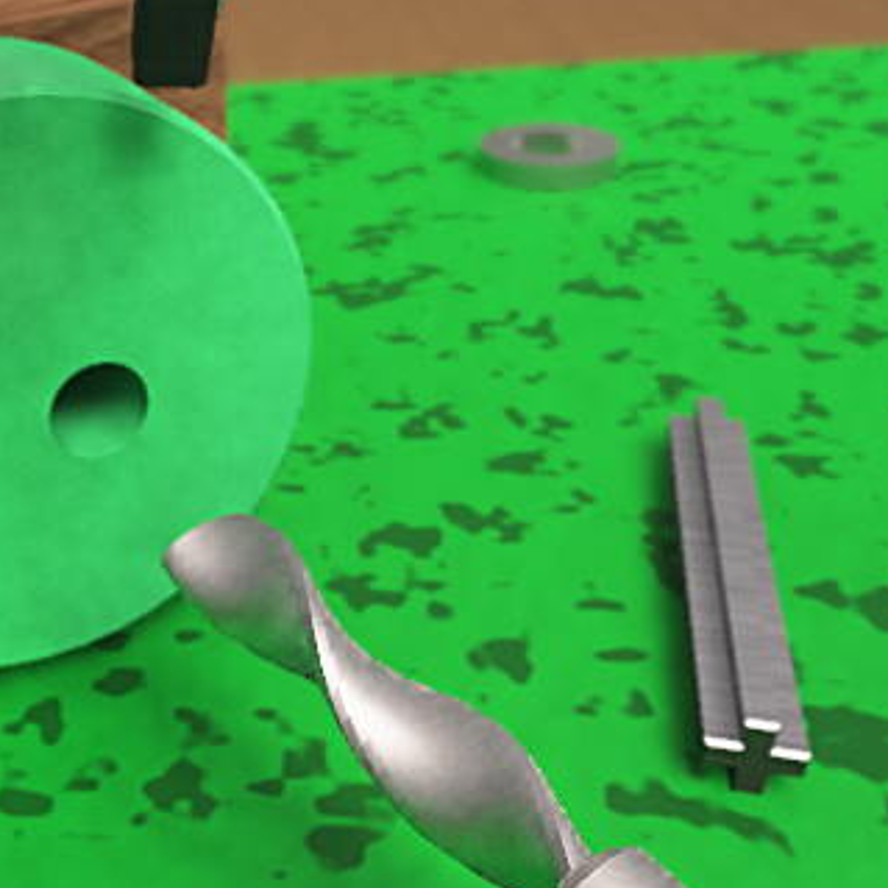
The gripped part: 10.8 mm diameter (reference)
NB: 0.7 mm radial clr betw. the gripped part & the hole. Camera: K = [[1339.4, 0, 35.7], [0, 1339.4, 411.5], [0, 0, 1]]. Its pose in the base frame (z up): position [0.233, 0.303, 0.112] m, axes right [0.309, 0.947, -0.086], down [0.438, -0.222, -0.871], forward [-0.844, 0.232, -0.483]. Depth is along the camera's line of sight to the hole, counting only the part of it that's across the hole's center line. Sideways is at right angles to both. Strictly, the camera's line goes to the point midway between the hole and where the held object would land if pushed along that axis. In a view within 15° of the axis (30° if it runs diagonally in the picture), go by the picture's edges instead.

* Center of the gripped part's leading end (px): [205, 540]
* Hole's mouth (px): [99, 410]
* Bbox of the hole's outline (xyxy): [49, 362, 148, 456]
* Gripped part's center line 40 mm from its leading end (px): [531, 847]
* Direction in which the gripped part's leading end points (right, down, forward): [-0.53, -0.51, 0.68]
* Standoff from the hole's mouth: 29.1 mm
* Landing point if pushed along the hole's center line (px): [99, 408]
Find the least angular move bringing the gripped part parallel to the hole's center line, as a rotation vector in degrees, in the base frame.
[0, -9, -13]
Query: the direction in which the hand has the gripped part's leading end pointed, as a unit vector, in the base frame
[-0.96, -0.23, 0.16]
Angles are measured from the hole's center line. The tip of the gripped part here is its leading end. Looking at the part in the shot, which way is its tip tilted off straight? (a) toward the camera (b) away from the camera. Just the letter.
a
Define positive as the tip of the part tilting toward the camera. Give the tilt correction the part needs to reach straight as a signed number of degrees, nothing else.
-15
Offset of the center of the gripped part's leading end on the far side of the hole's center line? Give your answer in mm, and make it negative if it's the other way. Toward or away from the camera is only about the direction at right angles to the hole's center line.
-0.2
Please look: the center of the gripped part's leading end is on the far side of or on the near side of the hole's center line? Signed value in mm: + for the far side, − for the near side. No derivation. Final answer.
-0.2
